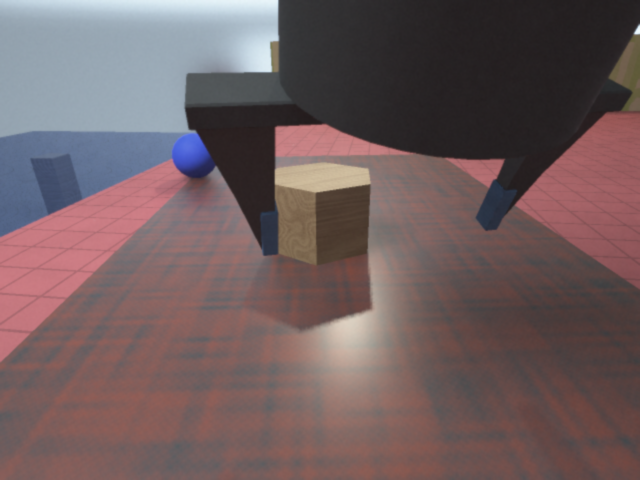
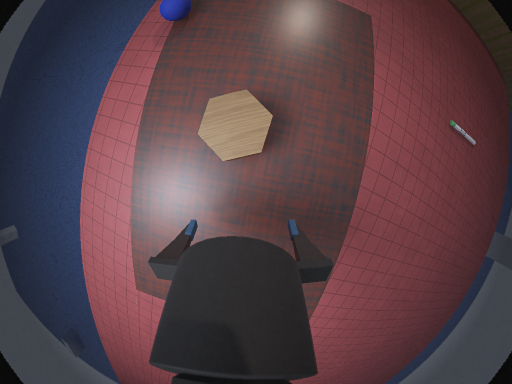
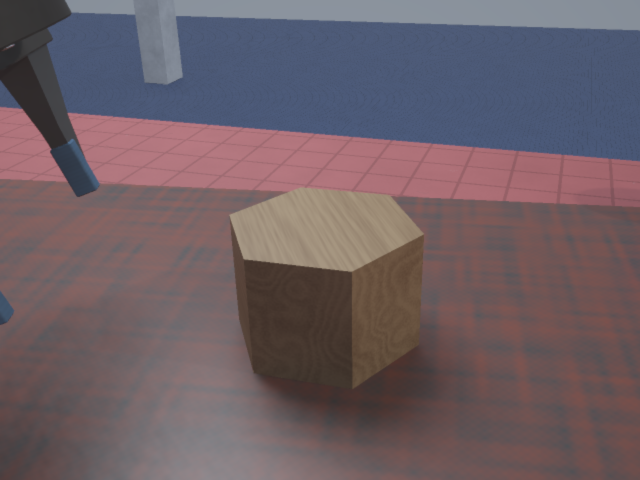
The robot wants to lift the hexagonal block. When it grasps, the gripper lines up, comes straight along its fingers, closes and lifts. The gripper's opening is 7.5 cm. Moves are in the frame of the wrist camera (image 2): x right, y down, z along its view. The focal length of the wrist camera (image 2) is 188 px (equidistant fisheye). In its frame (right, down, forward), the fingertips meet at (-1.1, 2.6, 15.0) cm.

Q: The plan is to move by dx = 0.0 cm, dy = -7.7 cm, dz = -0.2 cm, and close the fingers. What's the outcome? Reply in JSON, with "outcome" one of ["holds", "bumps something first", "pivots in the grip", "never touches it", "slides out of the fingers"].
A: {"outcome": "holds"}

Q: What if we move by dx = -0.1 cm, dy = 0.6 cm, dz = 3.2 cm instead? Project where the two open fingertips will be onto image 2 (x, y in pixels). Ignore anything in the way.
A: (205, 223) and (280, 223)

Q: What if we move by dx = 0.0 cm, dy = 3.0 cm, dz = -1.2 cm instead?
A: (194, 261) and (289, 262)

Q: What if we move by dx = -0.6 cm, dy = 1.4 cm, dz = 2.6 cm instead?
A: (199, 232) and (276, 232)

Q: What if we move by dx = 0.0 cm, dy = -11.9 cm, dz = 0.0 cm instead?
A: (202, 90) and (284, 88)

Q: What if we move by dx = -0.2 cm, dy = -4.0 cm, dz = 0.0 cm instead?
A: (194, 175) and (286, 174)
